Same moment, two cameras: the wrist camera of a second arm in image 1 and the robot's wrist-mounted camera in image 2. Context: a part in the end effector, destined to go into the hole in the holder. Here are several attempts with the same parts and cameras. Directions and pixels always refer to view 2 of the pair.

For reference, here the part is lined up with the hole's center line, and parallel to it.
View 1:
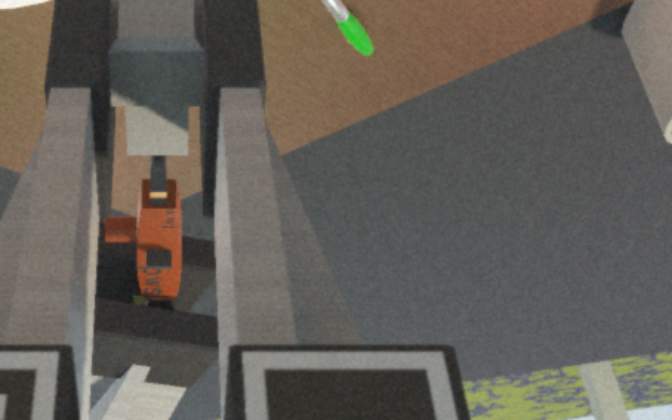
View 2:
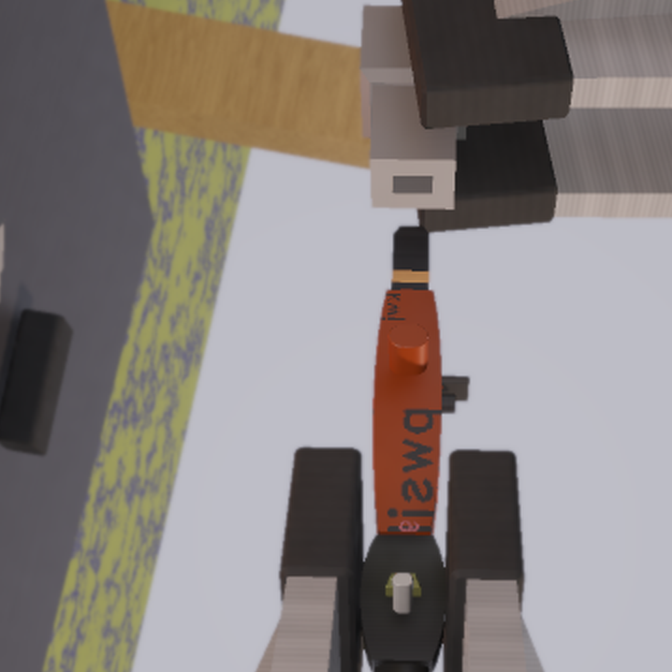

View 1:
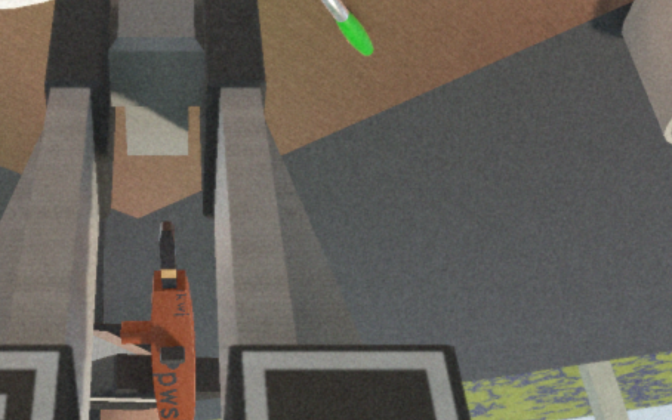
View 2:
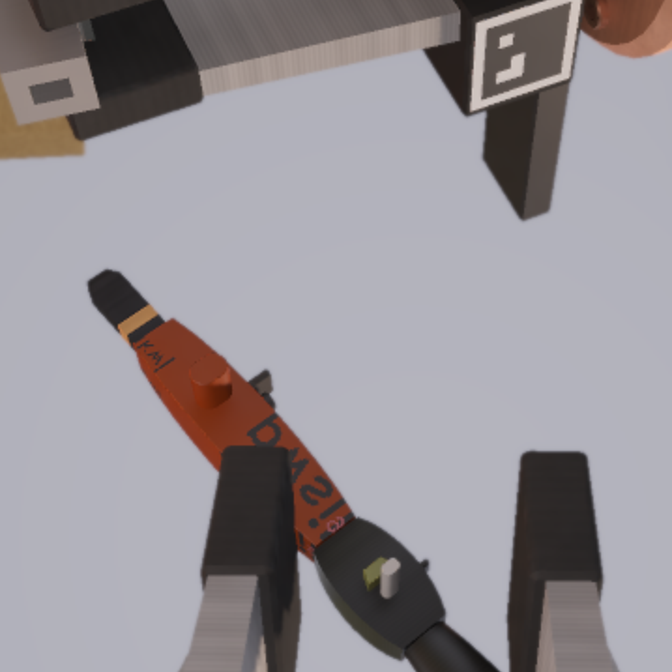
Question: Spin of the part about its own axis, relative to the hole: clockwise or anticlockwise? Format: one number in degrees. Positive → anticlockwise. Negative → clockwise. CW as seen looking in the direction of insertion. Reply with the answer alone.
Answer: 0
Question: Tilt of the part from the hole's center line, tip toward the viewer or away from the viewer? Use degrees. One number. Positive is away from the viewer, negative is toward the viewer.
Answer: -2
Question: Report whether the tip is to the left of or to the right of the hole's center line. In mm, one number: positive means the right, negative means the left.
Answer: 0.0
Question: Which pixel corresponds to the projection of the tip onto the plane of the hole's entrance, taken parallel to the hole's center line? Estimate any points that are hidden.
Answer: [53, 98]
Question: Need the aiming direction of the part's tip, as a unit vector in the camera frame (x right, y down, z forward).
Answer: [-0.65, -0.70, 0.28]

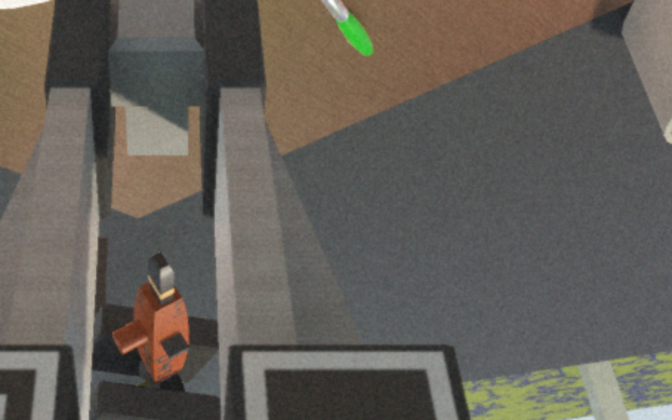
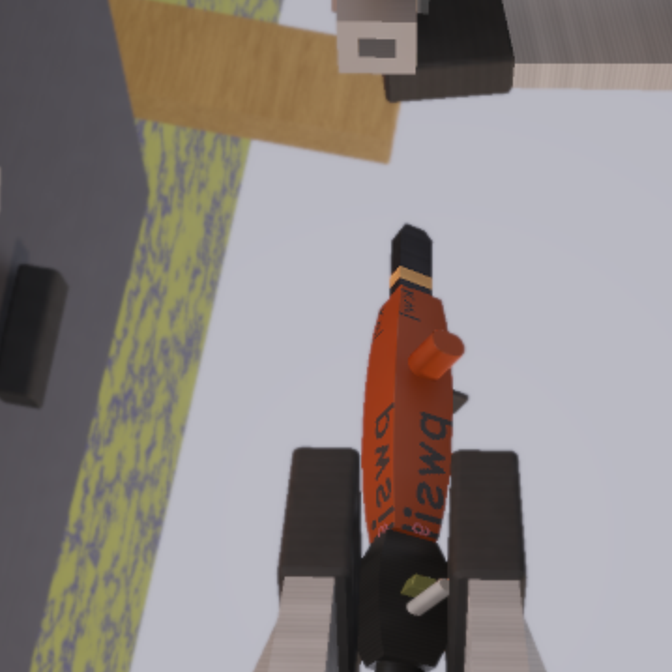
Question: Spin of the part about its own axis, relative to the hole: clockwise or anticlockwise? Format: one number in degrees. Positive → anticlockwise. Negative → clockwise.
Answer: -29
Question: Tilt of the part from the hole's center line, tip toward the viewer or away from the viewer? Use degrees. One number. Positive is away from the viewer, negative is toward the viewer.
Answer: 0
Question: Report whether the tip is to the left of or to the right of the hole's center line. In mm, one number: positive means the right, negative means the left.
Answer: 4.8
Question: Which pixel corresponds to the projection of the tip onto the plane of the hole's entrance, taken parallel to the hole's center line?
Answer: [416, 50]
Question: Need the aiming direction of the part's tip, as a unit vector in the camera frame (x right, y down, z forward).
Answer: [0.02, -0.88, 0.47]

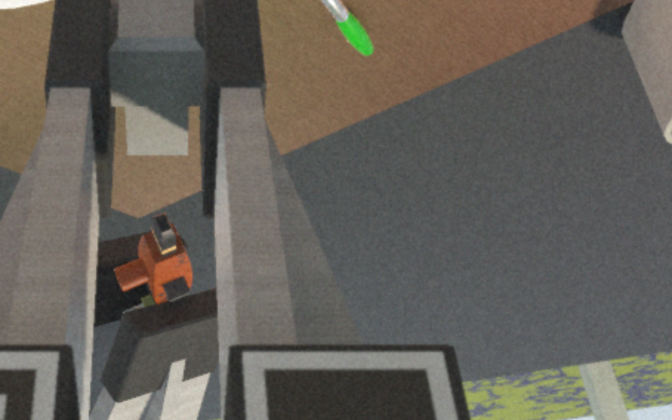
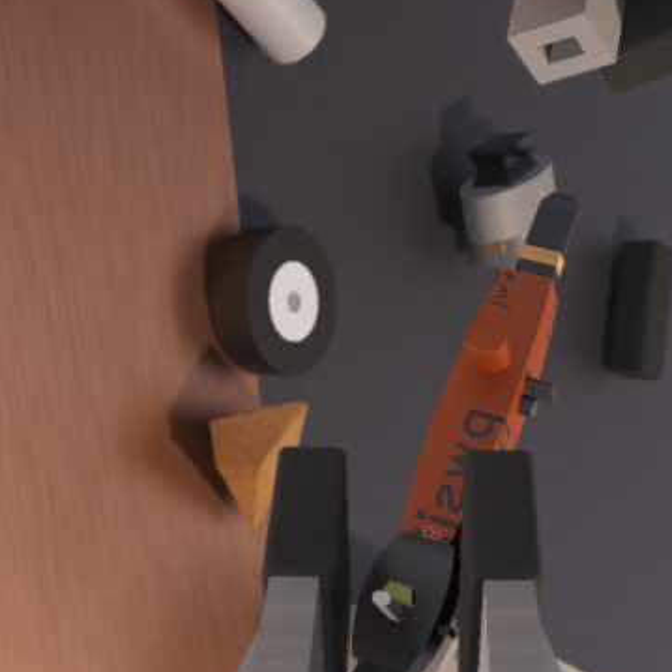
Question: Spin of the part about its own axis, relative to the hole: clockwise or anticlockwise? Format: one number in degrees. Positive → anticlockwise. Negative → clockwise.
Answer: -23
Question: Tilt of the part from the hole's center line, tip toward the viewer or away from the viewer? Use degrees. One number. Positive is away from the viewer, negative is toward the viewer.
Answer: -8
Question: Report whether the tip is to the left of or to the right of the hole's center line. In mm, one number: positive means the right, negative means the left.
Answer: 3.0
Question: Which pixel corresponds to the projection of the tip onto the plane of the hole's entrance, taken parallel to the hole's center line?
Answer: [590, 46]
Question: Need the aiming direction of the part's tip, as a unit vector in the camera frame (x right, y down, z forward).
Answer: [0.36, -0.91, 0.22]
